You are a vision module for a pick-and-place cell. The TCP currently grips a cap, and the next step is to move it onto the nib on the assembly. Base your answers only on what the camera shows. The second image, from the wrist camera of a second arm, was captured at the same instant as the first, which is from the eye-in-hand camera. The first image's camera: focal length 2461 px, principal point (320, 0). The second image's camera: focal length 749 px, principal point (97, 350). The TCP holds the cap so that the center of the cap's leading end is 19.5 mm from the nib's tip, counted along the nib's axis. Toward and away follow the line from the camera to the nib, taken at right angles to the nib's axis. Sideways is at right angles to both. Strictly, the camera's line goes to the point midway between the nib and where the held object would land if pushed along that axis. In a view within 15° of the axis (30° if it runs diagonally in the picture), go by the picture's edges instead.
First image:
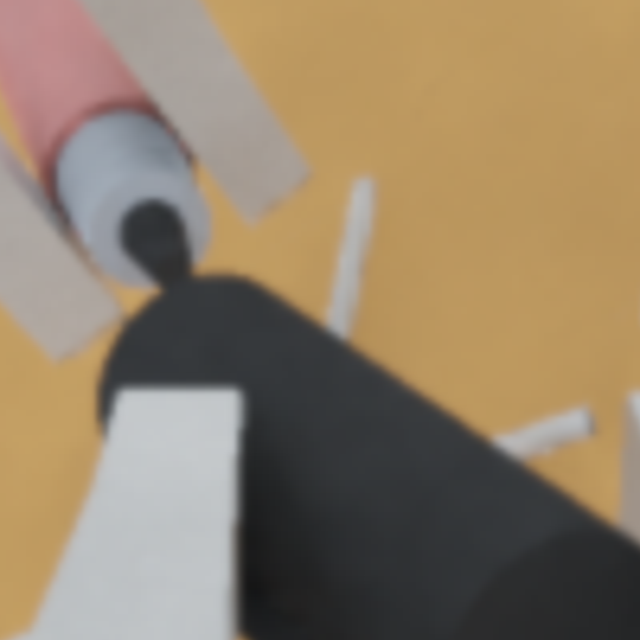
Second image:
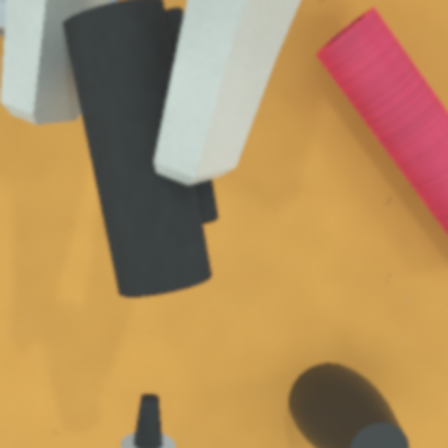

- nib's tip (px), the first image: (174, 273)
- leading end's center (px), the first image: (199, 380)
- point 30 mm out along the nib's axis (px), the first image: (272, 456)
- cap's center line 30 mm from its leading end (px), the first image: (458, 585)
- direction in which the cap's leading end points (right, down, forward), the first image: [-0.49, -0.23, 0.84]
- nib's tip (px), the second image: (149, 396)
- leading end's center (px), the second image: (165, 285)
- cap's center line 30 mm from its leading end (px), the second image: (126, 81)
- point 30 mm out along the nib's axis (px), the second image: (157, 214)
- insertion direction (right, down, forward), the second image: [-0.01, 0.93, 0.37]
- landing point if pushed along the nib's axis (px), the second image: (160, 401)
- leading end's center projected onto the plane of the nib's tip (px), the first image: (143, 269)
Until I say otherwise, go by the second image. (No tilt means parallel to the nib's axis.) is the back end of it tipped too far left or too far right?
left
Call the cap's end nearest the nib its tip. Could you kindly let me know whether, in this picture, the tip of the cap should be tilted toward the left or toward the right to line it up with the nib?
The tip should be tilted toward the left.
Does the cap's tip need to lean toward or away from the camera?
It needs to lean away from the camera.
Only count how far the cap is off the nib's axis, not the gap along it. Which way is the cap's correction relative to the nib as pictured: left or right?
Left
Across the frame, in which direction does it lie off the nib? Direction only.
right
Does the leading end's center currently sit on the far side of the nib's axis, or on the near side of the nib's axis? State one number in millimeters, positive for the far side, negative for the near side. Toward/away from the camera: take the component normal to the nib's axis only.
-1.5
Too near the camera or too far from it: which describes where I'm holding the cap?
Too near the camera.
